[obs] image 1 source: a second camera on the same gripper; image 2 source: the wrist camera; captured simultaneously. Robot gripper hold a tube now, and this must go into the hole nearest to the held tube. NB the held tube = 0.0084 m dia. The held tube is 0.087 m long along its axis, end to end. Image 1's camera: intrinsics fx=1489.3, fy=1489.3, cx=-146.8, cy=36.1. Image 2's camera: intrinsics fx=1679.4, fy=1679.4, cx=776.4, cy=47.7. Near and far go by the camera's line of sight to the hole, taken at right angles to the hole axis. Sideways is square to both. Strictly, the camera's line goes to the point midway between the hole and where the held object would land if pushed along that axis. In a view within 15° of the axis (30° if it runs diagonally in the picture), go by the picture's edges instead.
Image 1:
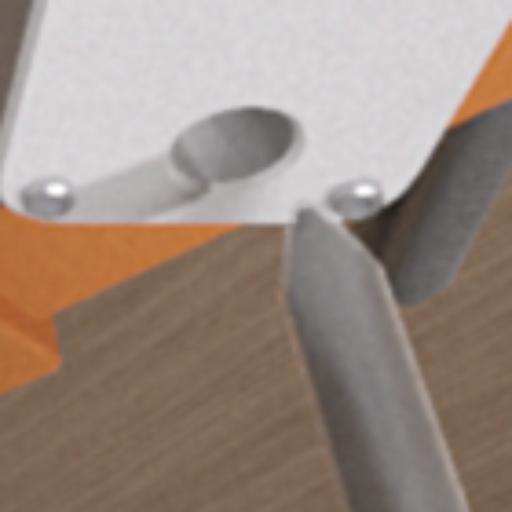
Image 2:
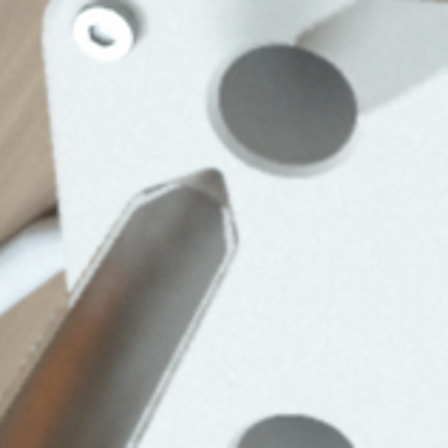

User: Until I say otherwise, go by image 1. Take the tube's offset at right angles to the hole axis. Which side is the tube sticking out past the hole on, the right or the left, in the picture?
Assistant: right

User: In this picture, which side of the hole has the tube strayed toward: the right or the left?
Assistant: It has strayed toward the right.

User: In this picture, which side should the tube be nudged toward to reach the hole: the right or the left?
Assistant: It should be nudged toward the left.
